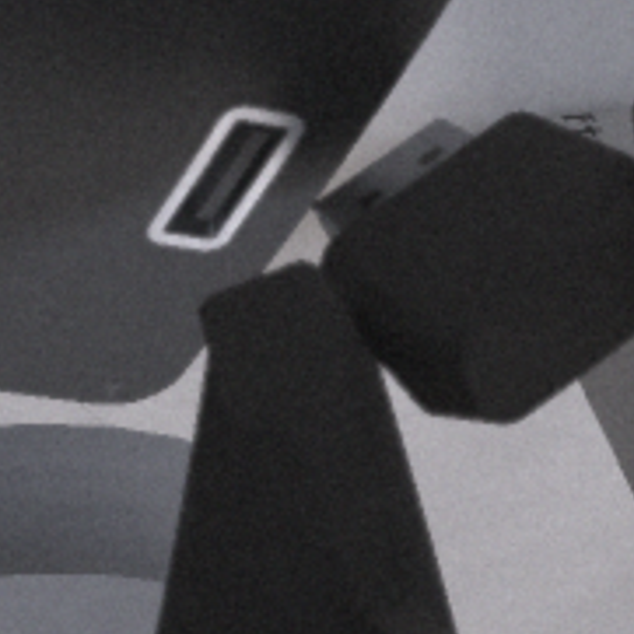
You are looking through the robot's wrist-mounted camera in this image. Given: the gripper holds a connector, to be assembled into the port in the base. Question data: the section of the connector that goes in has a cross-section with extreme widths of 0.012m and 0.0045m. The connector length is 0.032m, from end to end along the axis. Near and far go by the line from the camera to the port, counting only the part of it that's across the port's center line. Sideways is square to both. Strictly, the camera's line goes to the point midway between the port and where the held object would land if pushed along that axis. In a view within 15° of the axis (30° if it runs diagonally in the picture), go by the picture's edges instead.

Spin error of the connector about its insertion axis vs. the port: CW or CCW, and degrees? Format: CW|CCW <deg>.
CW 39.9
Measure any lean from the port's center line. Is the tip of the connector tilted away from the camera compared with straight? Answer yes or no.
yes
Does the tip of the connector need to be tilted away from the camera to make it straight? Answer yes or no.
no
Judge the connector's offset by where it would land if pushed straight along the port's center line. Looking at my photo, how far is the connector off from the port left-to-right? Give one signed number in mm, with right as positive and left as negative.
+11 mm
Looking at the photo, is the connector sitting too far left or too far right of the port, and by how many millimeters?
Too far right, 11 mm
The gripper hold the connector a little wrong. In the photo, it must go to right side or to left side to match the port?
Left side
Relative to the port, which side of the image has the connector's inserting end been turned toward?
Left
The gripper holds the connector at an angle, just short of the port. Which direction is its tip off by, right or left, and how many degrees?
Left, 9.4 degrees
